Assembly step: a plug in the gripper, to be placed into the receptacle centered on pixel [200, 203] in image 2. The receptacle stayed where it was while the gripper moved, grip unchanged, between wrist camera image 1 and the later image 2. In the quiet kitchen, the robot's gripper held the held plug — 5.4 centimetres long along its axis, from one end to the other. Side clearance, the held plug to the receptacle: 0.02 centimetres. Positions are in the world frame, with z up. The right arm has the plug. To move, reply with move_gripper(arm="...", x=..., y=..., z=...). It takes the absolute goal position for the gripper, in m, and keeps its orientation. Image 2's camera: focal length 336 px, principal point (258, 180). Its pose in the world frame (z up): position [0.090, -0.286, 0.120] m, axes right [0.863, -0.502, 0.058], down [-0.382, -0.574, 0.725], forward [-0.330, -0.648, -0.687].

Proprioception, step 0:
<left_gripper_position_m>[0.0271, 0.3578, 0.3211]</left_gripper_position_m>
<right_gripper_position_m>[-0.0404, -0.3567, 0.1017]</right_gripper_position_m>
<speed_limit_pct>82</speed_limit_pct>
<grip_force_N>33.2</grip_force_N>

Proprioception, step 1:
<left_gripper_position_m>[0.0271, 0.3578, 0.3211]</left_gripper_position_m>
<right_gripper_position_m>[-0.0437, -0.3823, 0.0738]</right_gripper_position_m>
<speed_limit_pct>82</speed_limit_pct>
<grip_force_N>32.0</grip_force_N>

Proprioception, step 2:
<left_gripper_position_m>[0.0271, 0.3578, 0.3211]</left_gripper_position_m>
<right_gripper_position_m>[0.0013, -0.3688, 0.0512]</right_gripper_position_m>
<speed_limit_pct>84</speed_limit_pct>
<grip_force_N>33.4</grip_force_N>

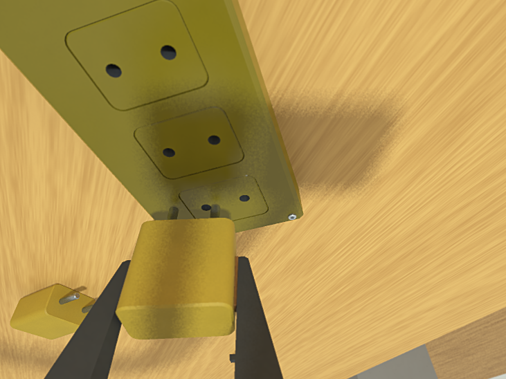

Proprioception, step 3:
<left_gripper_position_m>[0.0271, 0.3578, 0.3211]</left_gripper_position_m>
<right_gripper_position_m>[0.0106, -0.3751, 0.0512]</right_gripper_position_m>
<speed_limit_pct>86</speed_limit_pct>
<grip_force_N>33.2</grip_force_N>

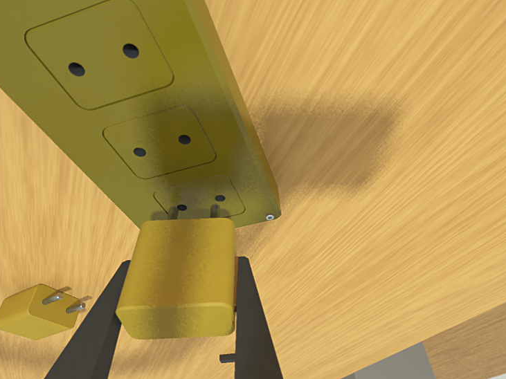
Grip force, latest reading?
33.2 N
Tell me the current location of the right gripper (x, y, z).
[0.0106, -0.3751, 0.0512]
